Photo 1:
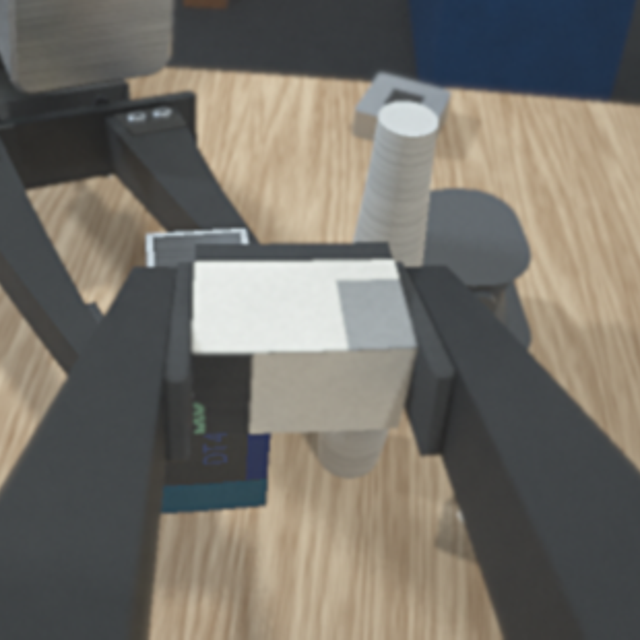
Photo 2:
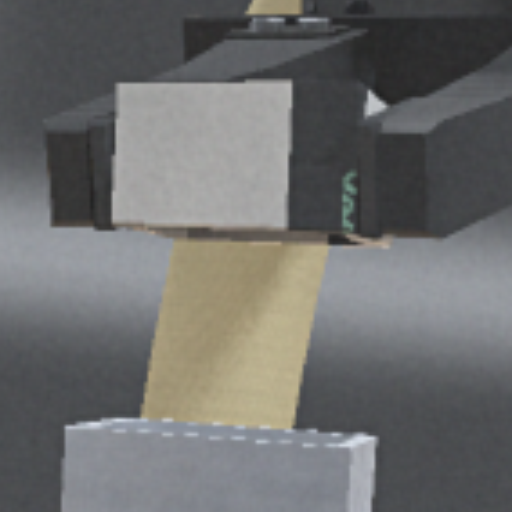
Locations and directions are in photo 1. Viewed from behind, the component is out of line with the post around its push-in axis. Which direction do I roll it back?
Counterclockwise

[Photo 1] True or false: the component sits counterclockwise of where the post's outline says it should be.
False.

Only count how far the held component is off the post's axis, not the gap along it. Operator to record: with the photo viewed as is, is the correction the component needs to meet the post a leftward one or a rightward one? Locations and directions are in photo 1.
Leftward

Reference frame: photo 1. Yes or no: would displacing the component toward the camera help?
No

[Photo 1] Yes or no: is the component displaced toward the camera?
Yes

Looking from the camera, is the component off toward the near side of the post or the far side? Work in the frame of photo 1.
Near side
